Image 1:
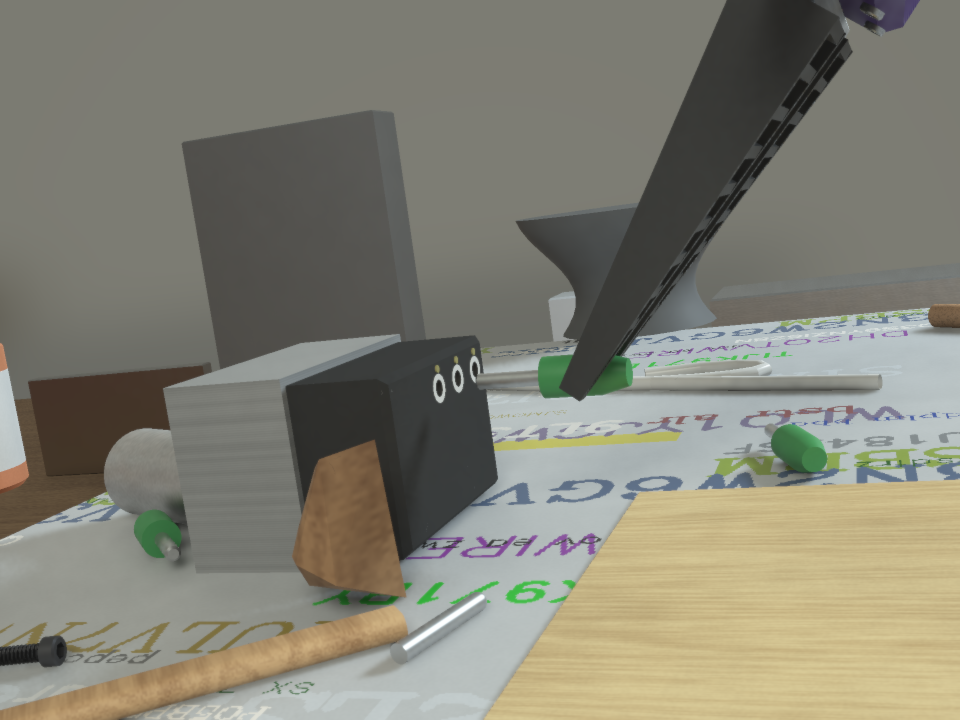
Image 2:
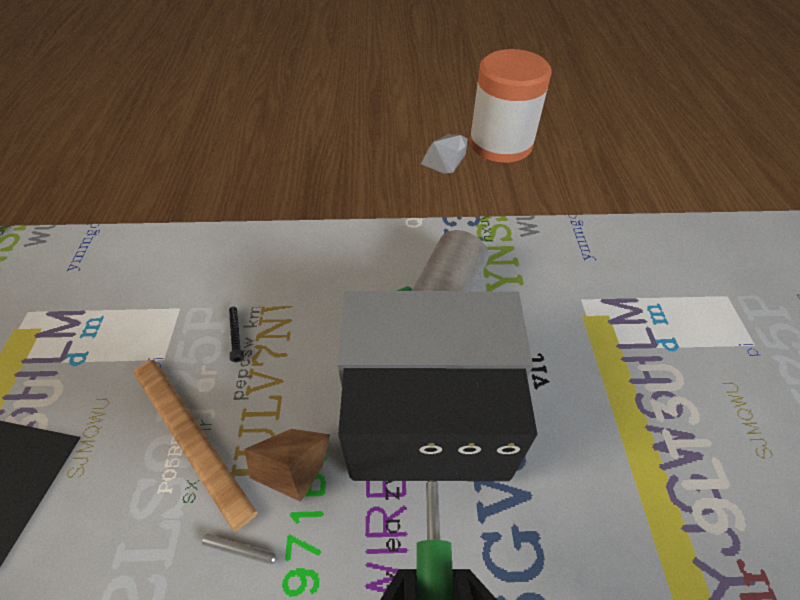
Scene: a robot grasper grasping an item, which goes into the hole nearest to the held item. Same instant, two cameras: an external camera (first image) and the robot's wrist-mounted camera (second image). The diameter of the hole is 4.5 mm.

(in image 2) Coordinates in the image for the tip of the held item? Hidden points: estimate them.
[432, 481]
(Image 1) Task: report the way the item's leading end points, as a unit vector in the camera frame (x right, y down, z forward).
[-0.93, 0.06, 0.36]
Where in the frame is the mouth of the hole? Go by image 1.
[439, 388]
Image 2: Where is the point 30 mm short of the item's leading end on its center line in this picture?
[435, 590]
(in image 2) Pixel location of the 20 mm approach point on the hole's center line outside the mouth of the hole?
[433, 512]
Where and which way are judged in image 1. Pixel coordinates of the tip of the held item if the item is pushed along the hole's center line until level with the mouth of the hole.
[438, 384]
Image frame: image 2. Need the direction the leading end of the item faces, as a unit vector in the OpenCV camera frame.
[0.01, -0.80, 0.61]
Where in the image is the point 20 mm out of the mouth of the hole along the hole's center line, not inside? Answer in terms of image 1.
[512, 383]
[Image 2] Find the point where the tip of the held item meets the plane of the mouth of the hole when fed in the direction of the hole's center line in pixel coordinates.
[430, 448]
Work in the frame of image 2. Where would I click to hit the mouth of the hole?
[430, 449]
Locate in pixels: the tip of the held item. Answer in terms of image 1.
[477, 381]
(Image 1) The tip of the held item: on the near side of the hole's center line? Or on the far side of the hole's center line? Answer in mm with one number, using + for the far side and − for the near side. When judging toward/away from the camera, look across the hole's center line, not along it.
0
